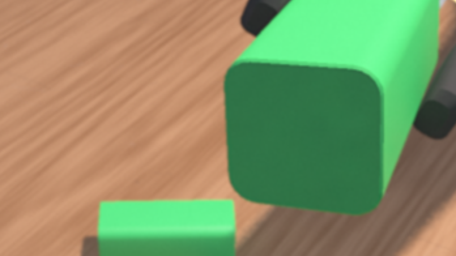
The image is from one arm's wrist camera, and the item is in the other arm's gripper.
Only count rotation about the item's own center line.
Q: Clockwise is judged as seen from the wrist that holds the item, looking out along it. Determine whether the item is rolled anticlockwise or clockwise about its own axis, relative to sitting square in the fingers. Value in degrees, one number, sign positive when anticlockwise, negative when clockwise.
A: -28
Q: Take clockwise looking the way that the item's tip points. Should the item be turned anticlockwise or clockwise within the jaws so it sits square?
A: anticlockwise
